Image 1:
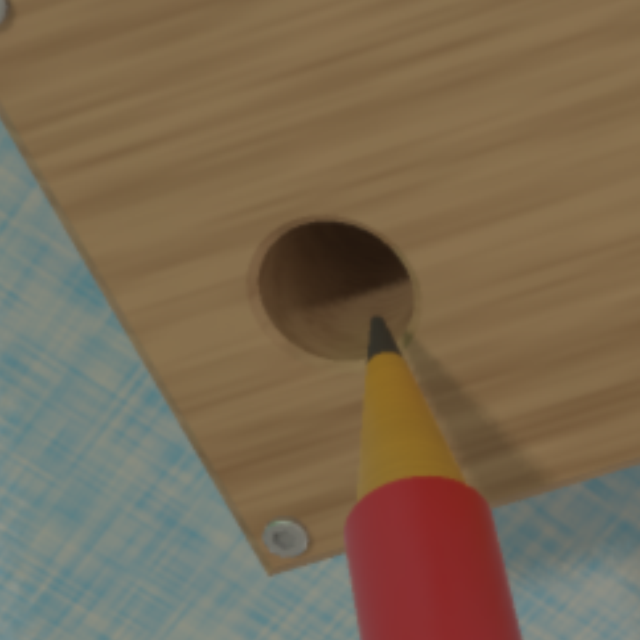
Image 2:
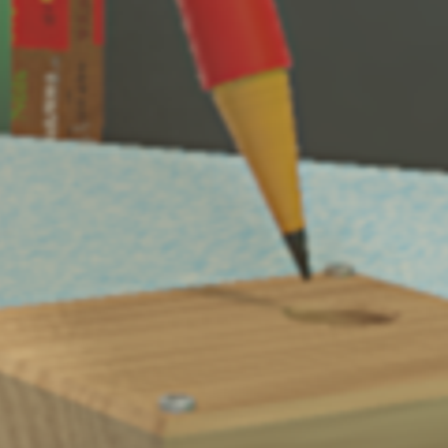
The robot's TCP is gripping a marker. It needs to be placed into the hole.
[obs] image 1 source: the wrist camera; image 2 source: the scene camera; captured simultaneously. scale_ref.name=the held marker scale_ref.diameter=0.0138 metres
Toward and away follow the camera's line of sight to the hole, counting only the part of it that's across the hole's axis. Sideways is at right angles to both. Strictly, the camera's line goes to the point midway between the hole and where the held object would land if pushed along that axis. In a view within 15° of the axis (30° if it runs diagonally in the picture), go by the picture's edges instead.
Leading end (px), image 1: (377, 320)
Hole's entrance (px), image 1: (335, 296)
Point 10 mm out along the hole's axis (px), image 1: (318, 334)
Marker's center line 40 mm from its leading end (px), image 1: (431, 589)
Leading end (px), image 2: (308, 281)
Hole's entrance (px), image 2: (340, 313)
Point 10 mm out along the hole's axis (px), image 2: (342, 248)
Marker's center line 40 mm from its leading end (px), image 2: (233, 28)
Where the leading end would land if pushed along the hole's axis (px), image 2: (307, 314)
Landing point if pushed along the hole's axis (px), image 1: (384, 301)
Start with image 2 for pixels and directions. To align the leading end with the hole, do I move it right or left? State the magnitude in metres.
Right, 0.0051 m
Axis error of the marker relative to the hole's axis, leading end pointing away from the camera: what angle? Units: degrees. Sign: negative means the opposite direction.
-11
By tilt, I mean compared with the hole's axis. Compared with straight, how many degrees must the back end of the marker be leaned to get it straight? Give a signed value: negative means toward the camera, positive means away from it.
-11°
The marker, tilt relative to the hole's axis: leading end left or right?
Right
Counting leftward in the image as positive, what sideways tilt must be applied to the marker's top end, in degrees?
-18°
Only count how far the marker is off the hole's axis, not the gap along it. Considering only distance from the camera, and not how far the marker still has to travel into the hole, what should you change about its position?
Move it farther from the camera
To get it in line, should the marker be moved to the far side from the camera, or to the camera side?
To the far side from the camera, 1.0 mm.
